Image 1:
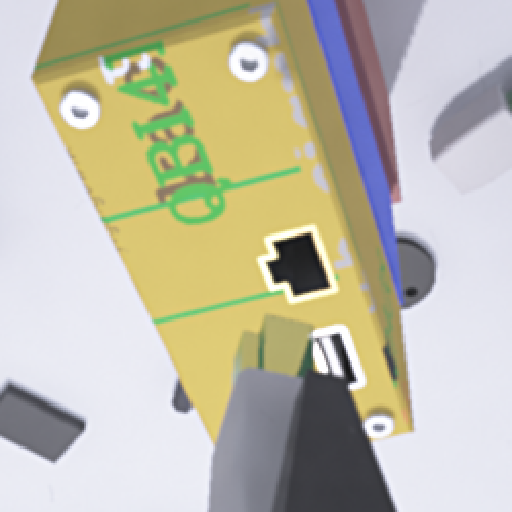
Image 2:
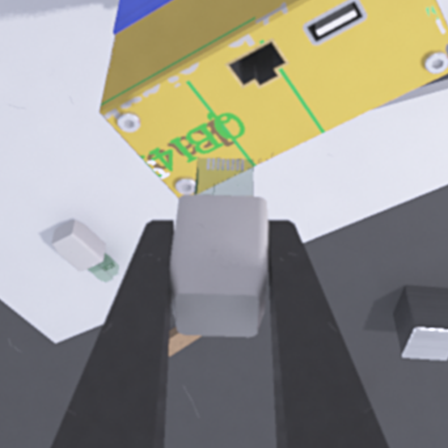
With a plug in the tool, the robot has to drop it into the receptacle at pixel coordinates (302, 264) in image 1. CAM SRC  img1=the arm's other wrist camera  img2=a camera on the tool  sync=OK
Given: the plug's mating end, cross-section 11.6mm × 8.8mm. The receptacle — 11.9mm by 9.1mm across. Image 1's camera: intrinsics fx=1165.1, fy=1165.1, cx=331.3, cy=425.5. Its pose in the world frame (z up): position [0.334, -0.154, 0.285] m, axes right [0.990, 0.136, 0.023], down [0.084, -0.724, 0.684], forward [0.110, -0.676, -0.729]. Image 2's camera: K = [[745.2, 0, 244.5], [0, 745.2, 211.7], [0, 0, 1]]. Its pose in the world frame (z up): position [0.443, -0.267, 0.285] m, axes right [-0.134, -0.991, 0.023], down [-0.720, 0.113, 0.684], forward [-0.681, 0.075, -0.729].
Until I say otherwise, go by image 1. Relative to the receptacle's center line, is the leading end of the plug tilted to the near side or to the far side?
Far side
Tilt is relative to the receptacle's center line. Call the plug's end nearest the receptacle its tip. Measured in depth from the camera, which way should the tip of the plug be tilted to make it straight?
Toward the camera
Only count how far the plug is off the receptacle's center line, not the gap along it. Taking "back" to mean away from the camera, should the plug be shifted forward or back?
back
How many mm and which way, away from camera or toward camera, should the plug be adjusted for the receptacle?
8.7 mm away from the camera.
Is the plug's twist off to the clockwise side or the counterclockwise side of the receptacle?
clockwise
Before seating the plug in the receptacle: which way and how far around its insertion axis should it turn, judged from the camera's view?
counterclockwise 33°
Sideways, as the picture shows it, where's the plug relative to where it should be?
Too far left
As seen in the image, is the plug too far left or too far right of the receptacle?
Too far left
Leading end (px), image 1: (278, 352)
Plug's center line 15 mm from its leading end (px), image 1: (277, 425)
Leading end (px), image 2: (225, 169)
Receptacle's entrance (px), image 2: (257, 63)
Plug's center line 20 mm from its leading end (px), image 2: (221, 237)
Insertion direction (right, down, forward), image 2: [-0.02, -0.68, 0.73]
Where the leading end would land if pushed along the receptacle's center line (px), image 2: (225, 83)
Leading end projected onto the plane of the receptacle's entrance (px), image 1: (280, 217)
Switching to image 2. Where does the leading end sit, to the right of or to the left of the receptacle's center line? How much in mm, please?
7.8 mm left
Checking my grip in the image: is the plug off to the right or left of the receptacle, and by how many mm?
Left, 7.8 mm
